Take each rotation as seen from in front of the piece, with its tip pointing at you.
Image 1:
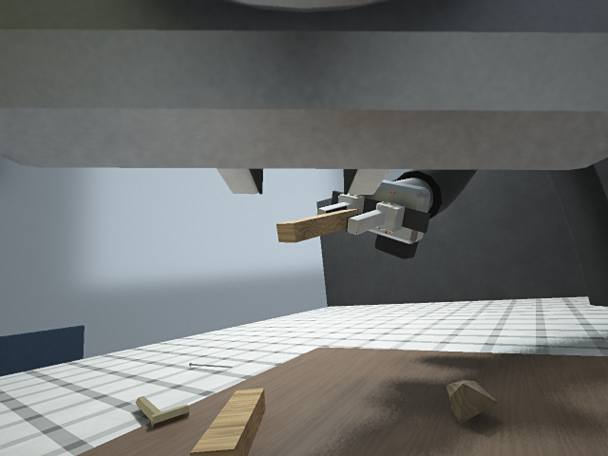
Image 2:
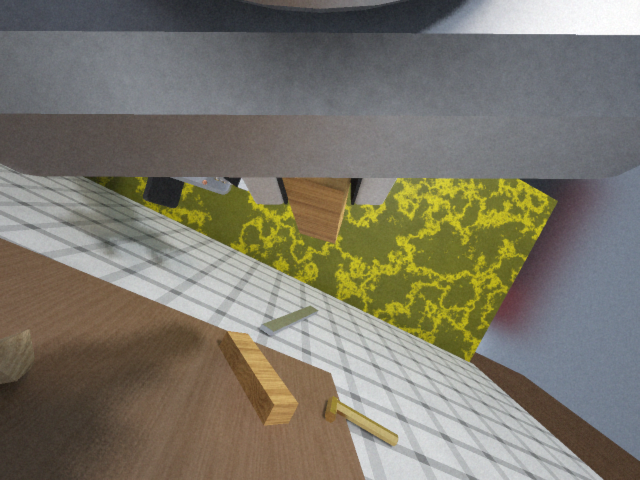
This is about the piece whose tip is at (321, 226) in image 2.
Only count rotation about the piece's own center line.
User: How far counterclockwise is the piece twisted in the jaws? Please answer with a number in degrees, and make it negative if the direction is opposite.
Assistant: +17

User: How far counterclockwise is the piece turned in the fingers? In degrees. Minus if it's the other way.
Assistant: +17

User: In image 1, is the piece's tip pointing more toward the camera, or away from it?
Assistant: Toward
